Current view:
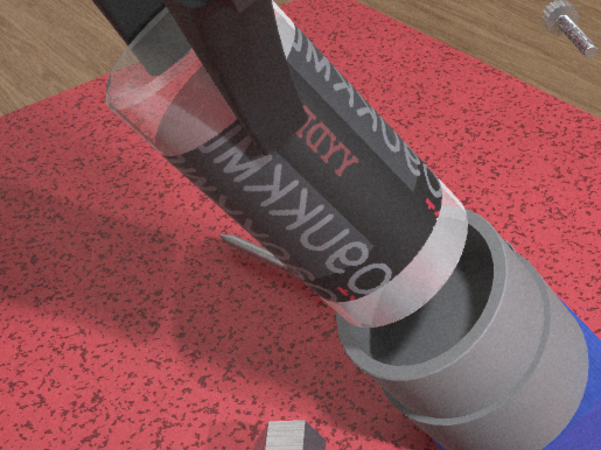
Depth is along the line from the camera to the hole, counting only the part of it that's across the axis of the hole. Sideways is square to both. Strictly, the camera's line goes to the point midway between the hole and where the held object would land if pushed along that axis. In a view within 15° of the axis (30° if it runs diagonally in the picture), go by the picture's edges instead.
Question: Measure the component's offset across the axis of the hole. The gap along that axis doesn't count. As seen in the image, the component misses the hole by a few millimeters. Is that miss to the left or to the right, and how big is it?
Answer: To the right, 2.5 mm
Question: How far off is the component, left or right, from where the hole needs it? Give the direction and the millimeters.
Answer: 2.5 mm right
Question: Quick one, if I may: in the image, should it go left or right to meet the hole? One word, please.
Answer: left
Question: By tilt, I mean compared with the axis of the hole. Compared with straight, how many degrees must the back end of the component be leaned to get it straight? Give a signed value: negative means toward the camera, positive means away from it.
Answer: -13°
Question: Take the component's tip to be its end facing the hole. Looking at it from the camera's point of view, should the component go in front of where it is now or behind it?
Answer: front
